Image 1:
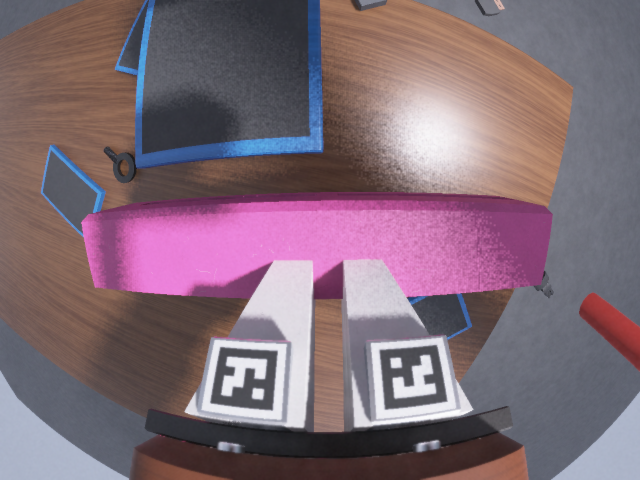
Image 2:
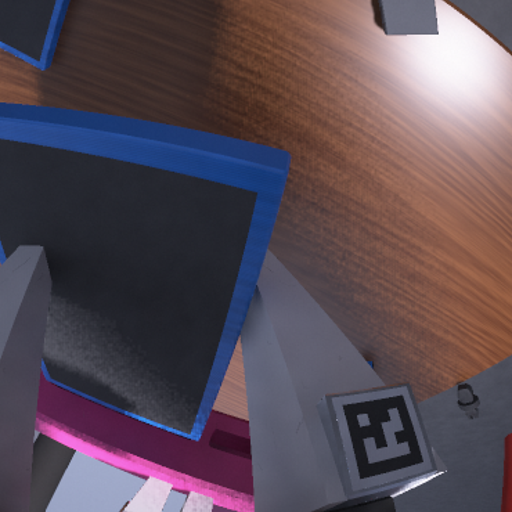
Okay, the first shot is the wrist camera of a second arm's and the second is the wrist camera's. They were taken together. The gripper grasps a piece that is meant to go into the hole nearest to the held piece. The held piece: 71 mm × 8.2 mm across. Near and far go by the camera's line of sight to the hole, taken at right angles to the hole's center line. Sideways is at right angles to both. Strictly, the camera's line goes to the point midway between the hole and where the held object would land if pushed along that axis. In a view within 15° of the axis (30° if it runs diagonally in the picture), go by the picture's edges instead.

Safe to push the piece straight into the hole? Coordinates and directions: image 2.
No. Move the piece 6 mm to the far side. Then slide it straight in.
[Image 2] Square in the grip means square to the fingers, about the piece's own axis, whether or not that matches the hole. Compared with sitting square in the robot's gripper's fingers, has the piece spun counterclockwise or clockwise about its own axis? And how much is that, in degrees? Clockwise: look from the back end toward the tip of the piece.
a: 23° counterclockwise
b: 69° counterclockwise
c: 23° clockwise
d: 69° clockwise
c
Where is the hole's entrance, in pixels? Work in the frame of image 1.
(219, 198)
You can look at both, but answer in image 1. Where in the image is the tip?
(220, 158)
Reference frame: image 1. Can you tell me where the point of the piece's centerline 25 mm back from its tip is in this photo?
(220, 89)
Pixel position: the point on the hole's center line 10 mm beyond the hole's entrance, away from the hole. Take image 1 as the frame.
(218, 171)
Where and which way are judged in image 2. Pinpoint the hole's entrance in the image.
(121, 404)
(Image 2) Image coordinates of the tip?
(121, 403)
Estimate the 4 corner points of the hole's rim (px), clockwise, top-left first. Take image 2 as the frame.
(58, 367), (199, 422), (192, 440), (49, 383)
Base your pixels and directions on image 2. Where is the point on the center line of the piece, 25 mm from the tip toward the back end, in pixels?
(118, 376)
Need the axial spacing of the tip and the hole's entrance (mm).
15
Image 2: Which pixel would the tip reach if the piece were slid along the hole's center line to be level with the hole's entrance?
(123, 416)
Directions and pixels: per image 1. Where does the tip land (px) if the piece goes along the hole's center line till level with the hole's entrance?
(222, 199)
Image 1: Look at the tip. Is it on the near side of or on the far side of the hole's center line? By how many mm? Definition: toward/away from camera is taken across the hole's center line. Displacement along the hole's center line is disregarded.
6 mm to the near side
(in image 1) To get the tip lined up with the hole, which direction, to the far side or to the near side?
Far side
